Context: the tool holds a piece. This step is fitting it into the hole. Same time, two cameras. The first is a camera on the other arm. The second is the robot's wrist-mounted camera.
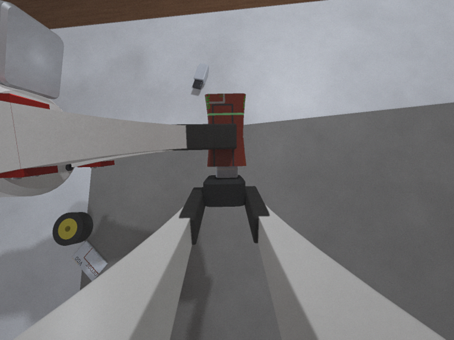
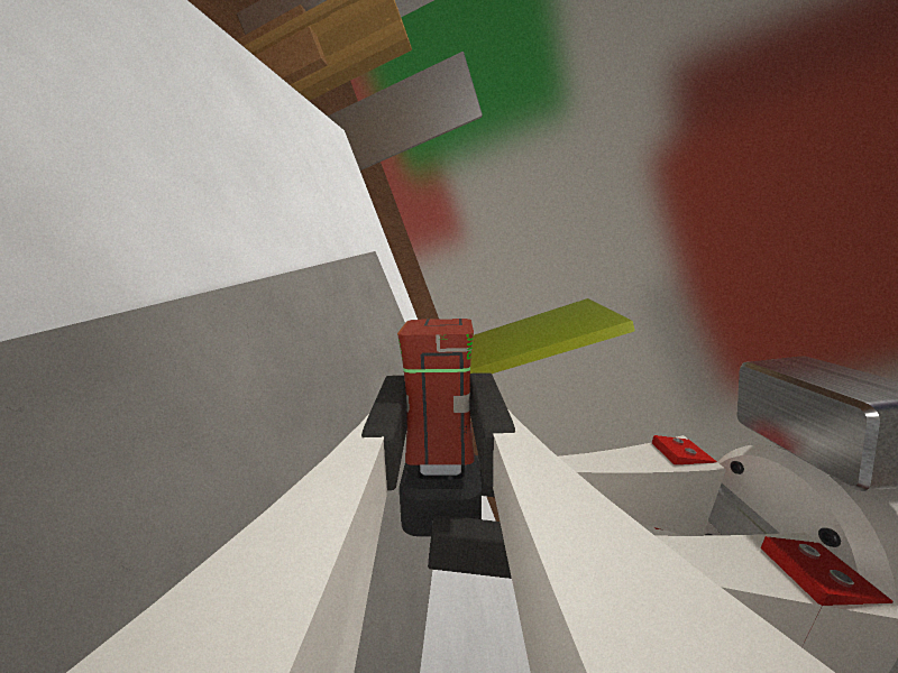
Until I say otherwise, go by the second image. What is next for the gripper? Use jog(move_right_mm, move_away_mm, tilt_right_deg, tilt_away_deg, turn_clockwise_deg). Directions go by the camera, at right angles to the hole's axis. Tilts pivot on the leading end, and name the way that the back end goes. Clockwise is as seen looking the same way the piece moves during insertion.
jog(0.1, -0.2, 0, 0, 0)
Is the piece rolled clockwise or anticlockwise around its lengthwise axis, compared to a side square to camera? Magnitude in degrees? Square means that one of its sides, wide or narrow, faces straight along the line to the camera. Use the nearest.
Clockwise, 4°
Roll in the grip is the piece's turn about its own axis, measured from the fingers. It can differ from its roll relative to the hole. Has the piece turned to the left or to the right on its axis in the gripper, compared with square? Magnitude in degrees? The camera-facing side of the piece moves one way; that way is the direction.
Left, 3°
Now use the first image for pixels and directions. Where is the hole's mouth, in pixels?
(226, 177)
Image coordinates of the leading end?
(226, 176)
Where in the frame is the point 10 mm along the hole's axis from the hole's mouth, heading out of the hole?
(226, 162)
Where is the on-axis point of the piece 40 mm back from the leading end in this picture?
(225, 114)
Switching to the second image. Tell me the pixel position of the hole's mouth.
(442, 464)
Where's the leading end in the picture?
(441, 463)
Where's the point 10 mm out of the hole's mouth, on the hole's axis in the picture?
(441, 439)
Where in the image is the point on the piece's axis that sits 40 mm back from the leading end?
(438, 354)
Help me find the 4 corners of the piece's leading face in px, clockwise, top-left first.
(424, 452), (460, 452), (460, 474), (421, 475)
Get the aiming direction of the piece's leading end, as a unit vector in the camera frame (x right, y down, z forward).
[0.02, 0.97, 0.23]
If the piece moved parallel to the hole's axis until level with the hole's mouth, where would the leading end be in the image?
(441, 464)
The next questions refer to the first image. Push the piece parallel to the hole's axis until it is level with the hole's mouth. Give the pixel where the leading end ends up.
(226, 177)
